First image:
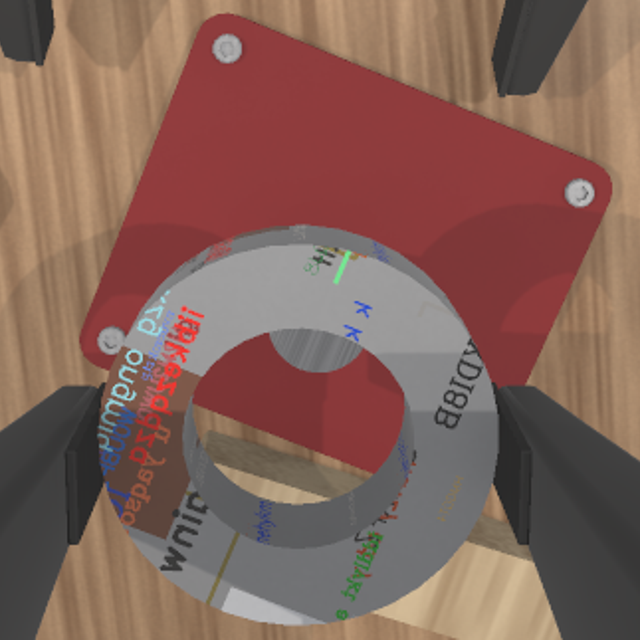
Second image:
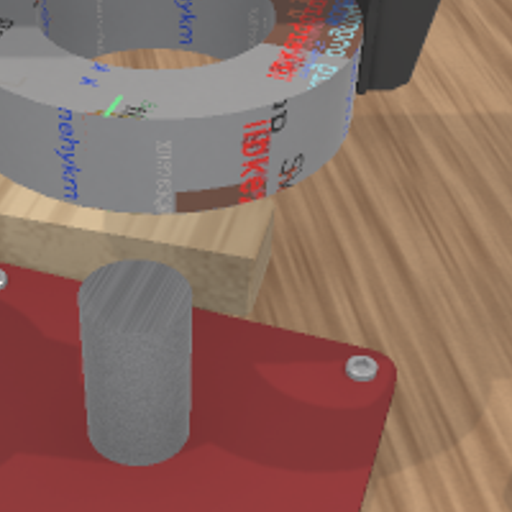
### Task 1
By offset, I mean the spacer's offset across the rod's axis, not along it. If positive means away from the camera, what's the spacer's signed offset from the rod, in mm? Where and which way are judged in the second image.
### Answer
+2.0 mm
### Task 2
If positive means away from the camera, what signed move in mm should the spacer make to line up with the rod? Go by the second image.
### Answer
-2.0 mm
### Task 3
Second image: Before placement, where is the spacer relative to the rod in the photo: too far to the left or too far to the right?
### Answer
It's too far to the right.
